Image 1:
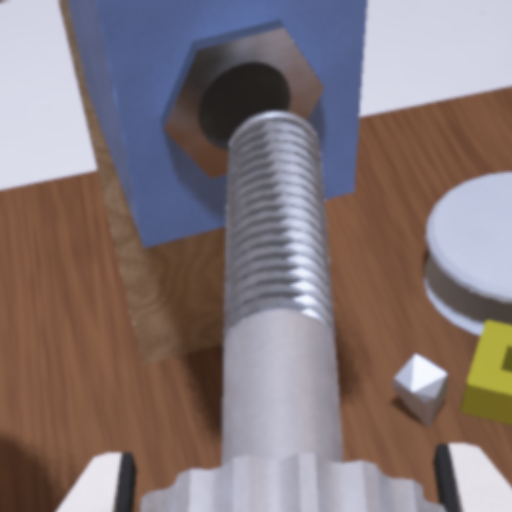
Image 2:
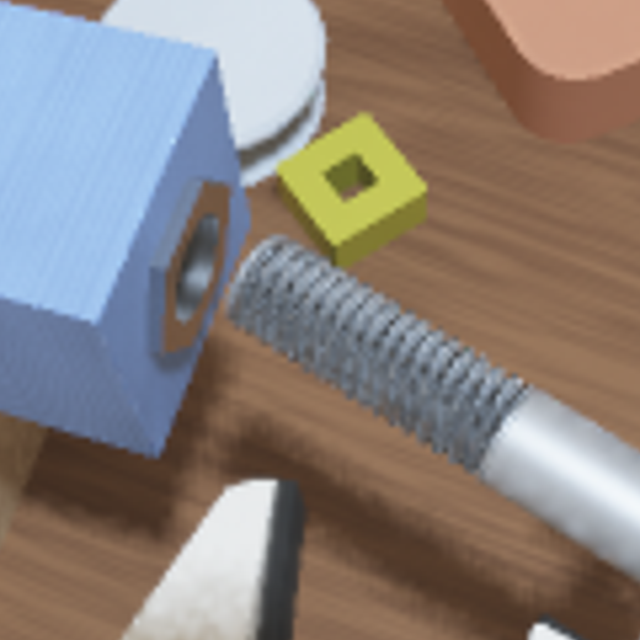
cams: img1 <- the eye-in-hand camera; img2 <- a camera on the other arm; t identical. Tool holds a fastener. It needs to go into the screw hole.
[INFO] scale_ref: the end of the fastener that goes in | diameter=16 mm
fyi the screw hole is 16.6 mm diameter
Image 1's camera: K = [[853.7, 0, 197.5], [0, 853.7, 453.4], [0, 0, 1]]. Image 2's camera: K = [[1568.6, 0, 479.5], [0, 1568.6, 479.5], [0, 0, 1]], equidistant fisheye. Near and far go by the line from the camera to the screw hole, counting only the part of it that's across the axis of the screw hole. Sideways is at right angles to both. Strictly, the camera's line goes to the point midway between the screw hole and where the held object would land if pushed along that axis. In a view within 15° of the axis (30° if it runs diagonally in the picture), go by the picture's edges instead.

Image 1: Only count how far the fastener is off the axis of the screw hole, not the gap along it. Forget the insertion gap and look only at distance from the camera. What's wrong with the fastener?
Too far from the camera.

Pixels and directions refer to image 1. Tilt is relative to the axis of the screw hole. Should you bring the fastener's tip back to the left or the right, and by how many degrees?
The left, 16°

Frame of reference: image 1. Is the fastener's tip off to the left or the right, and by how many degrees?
The right, 16°

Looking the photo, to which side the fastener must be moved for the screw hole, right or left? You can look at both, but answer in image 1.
Left
